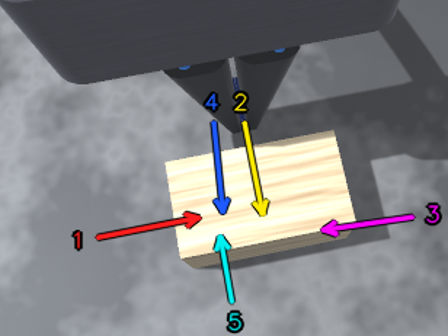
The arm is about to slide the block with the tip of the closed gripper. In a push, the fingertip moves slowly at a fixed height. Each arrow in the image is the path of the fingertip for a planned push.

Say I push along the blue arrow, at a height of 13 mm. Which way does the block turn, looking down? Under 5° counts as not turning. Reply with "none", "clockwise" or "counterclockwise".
counterclockwise
